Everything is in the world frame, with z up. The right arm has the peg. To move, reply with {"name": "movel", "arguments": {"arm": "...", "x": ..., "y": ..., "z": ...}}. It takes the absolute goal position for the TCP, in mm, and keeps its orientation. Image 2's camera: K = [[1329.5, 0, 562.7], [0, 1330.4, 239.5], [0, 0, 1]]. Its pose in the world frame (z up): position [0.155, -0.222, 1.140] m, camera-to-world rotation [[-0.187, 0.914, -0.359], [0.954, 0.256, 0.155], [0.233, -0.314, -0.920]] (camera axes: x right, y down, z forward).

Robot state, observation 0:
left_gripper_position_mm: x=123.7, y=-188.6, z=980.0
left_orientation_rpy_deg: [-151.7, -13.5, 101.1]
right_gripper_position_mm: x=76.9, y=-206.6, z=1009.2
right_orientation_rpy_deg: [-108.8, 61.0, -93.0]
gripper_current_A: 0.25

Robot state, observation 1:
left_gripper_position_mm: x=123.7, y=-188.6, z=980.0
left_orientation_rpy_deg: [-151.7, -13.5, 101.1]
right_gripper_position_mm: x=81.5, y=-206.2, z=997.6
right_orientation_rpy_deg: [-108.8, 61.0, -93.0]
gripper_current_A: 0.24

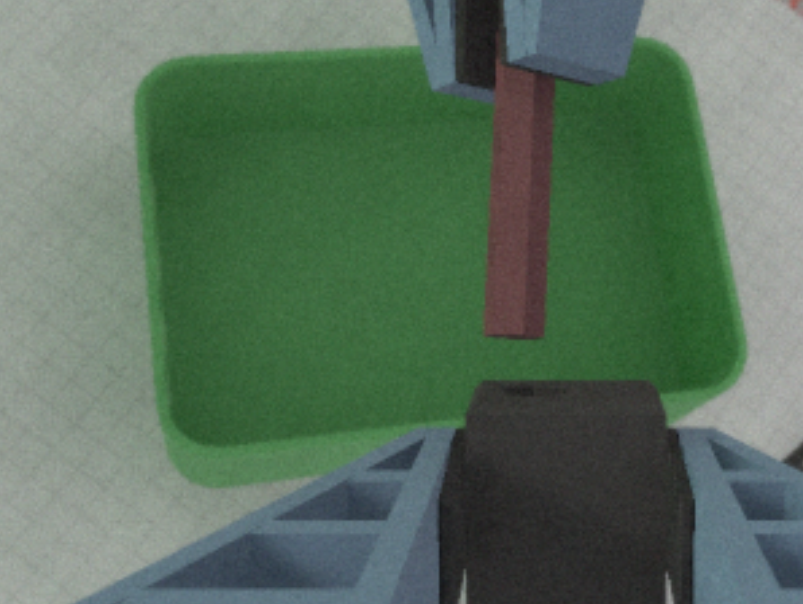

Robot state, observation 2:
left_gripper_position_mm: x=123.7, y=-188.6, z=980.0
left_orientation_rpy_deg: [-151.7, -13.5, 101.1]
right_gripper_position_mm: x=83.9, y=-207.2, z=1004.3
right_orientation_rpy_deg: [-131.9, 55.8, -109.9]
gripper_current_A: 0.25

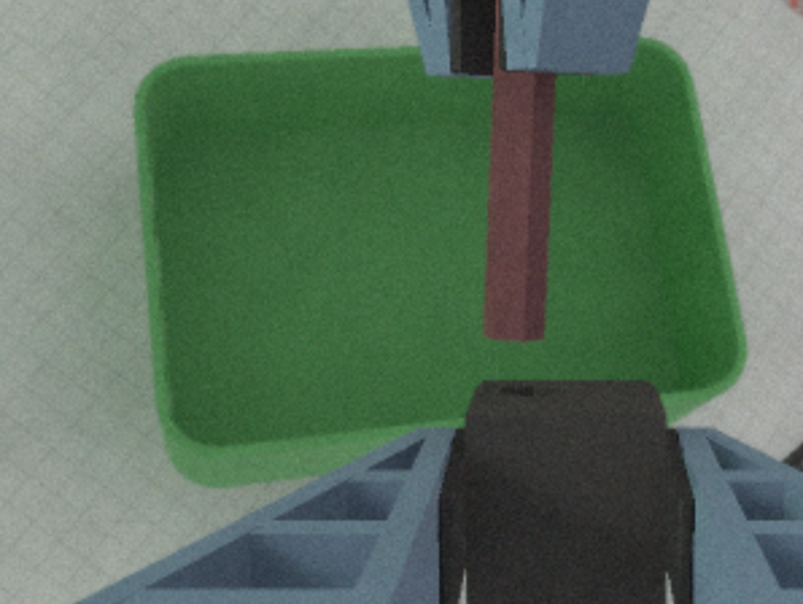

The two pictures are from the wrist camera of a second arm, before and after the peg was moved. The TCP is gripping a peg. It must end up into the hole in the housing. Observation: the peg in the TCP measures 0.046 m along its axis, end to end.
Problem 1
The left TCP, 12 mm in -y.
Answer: {"name": "movel", "arguments": {"arm": "left", "x": 123.7, "y": -200.6, "z": 980.0}}

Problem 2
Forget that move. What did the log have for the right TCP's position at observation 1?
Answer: x=81.5, y=-206.2, z=997.6
